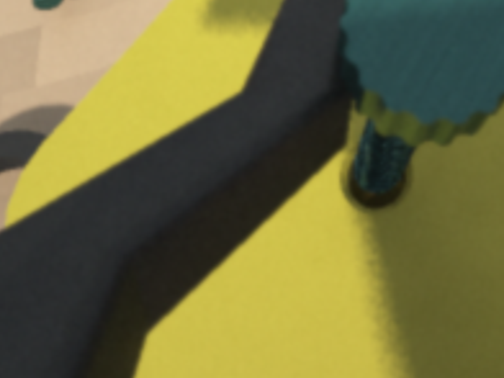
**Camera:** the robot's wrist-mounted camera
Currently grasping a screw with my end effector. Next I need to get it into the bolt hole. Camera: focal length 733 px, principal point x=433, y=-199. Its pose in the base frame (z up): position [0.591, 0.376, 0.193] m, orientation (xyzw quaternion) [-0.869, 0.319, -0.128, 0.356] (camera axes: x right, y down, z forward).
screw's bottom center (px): x=377, y=167
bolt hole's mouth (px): x=376, y=174
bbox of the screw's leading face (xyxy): [353, 141, 401, 193]
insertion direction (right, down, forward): [0.00, 0.70, 0.71]
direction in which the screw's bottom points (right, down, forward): [-0.16, 0.63, 0.76]
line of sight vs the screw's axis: 14°
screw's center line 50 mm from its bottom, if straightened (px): x=351, y=9
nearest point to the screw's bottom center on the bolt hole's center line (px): x=376, y=172
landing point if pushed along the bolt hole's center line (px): x=378, y=168
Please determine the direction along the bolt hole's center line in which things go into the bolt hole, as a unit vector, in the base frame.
[0.00, 0.00, -1.00]
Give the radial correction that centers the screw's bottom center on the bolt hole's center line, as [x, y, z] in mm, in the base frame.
[-0.7, -0.4, 0.0]
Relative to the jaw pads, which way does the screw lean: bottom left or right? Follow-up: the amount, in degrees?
left, 9°
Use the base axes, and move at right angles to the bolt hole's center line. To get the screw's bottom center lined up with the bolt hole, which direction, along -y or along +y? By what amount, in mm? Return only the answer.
-y, 0.4 mm
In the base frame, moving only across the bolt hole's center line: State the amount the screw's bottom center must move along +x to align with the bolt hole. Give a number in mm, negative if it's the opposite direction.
-0.7
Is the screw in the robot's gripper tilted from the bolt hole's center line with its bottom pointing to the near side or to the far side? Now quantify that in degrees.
far side, 7°
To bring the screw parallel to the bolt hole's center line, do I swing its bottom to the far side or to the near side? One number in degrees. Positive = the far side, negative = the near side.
-7
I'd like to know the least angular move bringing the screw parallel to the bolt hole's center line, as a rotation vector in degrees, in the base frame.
[-10, -4, 0]
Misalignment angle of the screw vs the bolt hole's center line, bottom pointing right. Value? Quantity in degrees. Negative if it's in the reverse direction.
-8
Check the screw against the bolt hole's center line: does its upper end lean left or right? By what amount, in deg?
right, 8°
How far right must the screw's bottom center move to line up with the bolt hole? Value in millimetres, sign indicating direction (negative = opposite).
-0.4
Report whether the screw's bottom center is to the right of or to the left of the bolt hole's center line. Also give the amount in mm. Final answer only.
right, 0.4 mm
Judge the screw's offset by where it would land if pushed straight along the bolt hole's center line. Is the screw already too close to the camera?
No
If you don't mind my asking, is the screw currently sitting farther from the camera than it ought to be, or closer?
farther
